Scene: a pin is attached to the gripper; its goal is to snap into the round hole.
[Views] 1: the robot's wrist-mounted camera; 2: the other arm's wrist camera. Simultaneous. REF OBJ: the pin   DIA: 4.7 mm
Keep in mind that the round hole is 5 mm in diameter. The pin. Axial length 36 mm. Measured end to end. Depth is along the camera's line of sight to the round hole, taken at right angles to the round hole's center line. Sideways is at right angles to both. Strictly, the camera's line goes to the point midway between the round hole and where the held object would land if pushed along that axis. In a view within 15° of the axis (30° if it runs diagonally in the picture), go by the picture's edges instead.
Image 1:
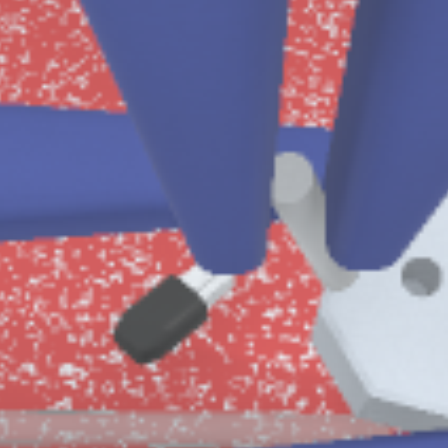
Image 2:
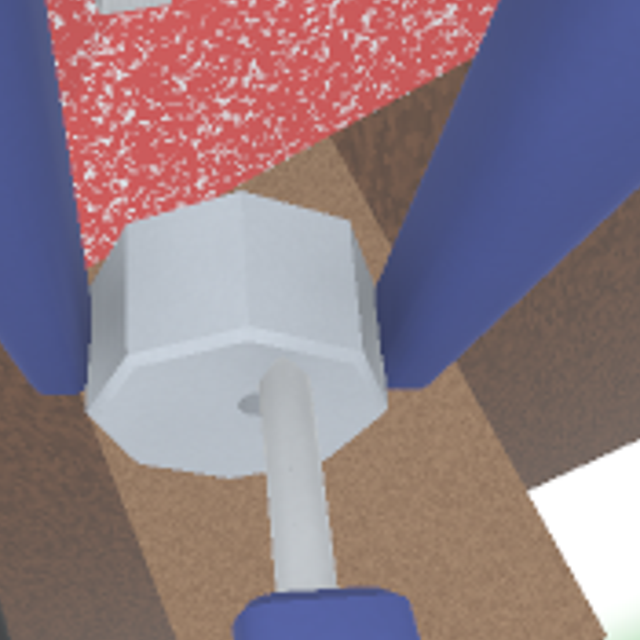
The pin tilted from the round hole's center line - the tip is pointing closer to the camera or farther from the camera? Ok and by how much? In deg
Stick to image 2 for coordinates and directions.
13° farther
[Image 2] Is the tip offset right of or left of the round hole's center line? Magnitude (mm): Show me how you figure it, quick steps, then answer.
Tip at (282, 363), round hole at (263, 404)
Gap along the axis ≈ 1.2 mm
Pushed straight in, it lands at (281, 351)
Its miss has a component of 21.6 px right
Scale that way ≈ 10.56 px/mm
Offset = 21.6 / 10.56 = 2.0 mm
=> 2.0 mm right
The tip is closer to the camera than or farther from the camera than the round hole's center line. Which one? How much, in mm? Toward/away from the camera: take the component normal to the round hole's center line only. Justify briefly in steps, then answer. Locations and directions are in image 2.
Image 2: tip at (282, 363), round hole at (263, 404)
Image 1: tip at (340, 277), round hole at (421, 276)
Let g be the gap along the axis, d the offset away from image 2's camera, and s the offset to the right in image 2
s ≈ 2.0 mm
In image 2 it looks -3.6 mm out along the axis: 0.88 g + 0.48 d - 0.01 s = -3.6
In image 1 it looks -8.2 mm across the axis (right is positive): 0.71 d - 0.71 s = -8.2
Solving: g = 1.1 mm, d = -9.5 mm
=> 9.5 mm closer
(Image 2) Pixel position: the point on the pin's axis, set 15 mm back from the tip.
(296, 494)
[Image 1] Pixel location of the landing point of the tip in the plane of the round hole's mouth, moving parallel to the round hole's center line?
(339, 280)
